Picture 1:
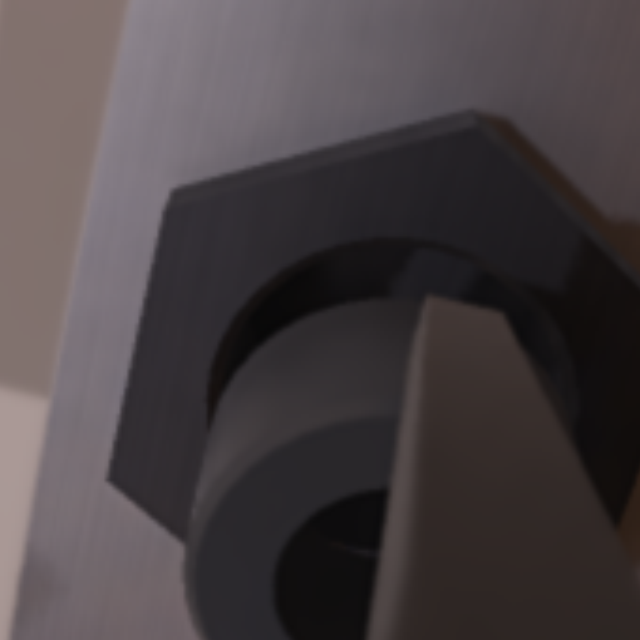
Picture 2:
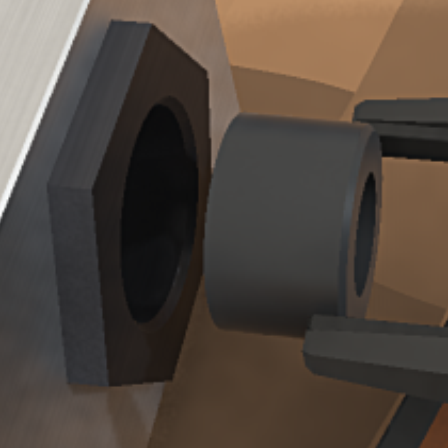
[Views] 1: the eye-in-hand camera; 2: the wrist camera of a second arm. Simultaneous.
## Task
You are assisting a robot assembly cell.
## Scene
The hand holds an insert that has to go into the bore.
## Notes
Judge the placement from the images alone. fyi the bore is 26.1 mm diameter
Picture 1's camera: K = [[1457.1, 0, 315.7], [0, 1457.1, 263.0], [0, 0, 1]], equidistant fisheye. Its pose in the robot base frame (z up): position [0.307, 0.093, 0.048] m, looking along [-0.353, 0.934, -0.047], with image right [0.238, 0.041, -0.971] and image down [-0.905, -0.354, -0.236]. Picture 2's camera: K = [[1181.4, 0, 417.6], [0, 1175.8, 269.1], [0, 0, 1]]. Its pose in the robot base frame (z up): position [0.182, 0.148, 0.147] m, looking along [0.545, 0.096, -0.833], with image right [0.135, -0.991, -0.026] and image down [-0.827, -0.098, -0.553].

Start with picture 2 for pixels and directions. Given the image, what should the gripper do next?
It's lined up and straight, so guide it straight in.
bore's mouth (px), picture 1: (392, 413)
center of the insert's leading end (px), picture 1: (390, 469)
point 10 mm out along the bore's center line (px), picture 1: (392, 477)
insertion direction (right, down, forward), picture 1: [0.04, -0.35, 0.93]
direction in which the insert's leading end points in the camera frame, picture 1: [0.04, -0.36, 0.93]
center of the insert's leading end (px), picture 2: (235, 221)
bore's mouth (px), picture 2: (162, 215)
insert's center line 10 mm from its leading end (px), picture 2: (319, 230)
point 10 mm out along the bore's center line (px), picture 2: (245, 223)
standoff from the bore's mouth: 8.9 mm
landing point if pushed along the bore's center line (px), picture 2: (162, 214)
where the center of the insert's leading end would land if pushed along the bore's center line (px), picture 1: (390, 412)
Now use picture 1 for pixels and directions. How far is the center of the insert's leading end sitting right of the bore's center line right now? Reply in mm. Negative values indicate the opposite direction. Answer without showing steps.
-0.1
